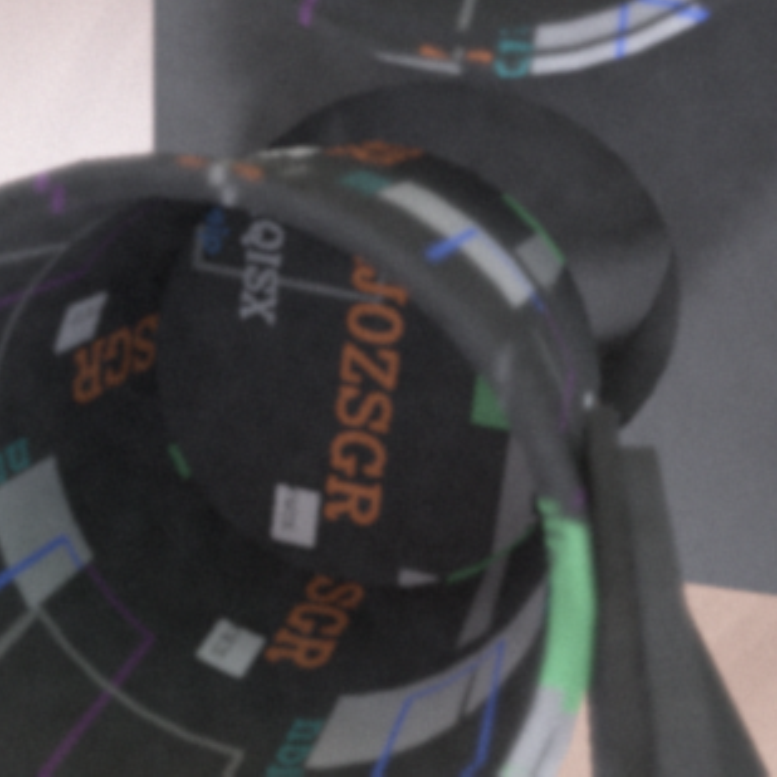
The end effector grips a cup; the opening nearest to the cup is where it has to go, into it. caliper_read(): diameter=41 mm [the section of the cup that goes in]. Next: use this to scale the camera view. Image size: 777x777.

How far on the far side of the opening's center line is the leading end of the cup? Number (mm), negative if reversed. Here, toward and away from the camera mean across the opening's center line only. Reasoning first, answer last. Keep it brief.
Leading end at [367, 371], opening at [445, 299]
Gap along the axis ≈ 10.8 mm
Pushed straight in, it lands at [386, 308]
Its miss has a component of 23.6 px away from the camera
Scale that way ≈ 9.06 px/mm
Offset = 23.6 / 9.06 = 2.6 mm
So: 2.6
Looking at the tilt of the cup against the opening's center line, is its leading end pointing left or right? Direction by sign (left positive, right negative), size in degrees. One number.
-10
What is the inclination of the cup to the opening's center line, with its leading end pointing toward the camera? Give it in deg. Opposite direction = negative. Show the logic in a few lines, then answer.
Leading end at [367, 371]
30 mm back along its center line: [234, 510]
If it were straight, that would be at [291, 618]
The difference has a component of 76.8 px toward the camera
At about 11.52 px/mm, that's 76.8 / 11.52 = 6.7 mm
Its rear end leans asin(6.7 / 30) = 13° that way, so its leading end points away from the camera
So: -13
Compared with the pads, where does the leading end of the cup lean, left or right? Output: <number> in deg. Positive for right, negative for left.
12
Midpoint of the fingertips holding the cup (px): [225, 481]
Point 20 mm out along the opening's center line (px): [417, 424]
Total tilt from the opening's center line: 17°
